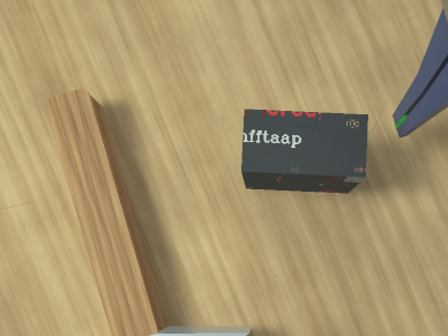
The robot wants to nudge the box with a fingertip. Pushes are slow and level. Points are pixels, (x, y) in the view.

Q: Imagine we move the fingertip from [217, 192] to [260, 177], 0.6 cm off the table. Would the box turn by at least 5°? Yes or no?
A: No
